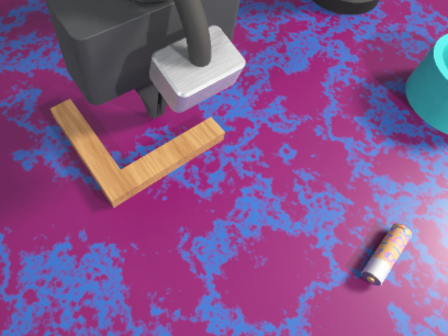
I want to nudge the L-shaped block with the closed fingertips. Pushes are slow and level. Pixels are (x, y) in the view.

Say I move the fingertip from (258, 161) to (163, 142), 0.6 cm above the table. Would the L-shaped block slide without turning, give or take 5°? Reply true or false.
false
